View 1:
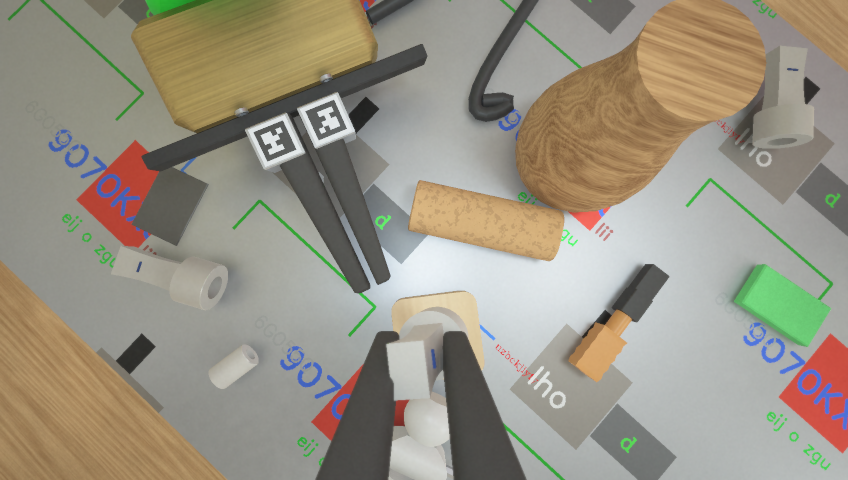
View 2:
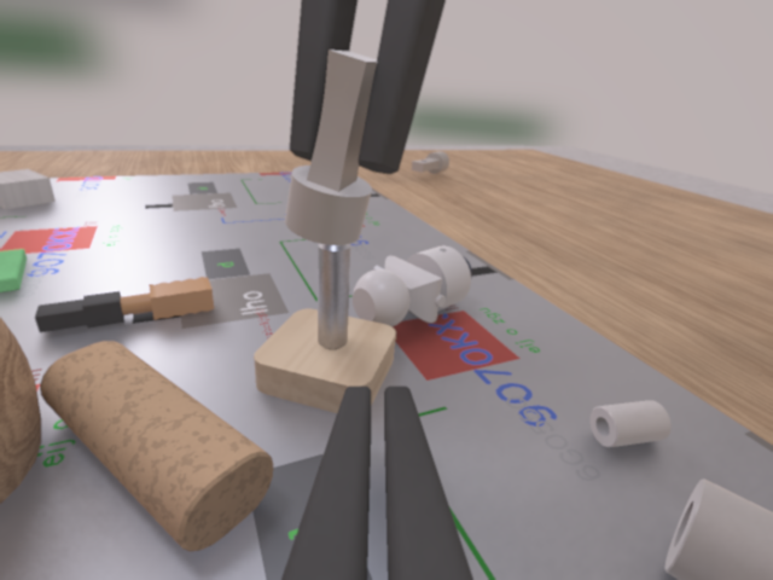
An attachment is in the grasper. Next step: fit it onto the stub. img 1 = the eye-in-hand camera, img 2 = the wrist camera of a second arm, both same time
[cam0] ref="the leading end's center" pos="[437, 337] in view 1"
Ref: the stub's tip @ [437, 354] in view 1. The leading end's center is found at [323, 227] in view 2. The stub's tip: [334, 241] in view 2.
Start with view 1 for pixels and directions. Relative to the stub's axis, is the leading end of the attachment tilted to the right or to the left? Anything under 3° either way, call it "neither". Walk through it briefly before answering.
Leading end at [437, 337]
30 mm back along its center line: [419, 358]
If it were straight, that would be at [442, 358]
The difference has a component of 23.4 px to the left
At about 3.89 px/mm, that's 23.4 / 3.89 = 6.0 mm
Its back end leans asin(6.0 / 30) = 12° that way, so its leading end points to the right
Final answer: Right
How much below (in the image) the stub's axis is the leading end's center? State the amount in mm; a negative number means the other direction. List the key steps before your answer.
Leading end at [437, 337], stub at [437, 354]
Gap along the axis ≈ 6.2 mm
Pushed straight on, it lands at [437, 334]
Its miss has a component of 20.0 px toward the top of the picture
Scale that way ≈ 2.93 px/mm
Offset = 20.0 / 2.93 = 6.8 mm
Final answer: -6.8
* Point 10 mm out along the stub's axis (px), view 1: [439, 361]
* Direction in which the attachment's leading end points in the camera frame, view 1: [0.19, 0.06, 0.98]
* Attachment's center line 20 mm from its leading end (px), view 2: [337, 154]
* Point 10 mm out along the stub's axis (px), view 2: [335, 207]
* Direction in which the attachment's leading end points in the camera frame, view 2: [-0.25, 0.84, 0.49]
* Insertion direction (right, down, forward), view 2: [-0.06, 0.90, 0.43]
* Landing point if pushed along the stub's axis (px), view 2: [323, 248]
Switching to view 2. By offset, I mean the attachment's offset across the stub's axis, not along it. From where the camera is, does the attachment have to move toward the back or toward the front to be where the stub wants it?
back
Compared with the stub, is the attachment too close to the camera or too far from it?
Too close
